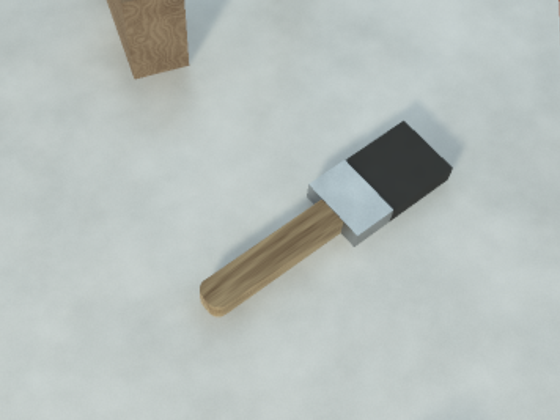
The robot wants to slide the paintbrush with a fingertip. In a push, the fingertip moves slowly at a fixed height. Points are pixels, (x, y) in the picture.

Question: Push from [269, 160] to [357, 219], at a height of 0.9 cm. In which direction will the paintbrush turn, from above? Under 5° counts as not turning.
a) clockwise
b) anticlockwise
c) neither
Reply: c
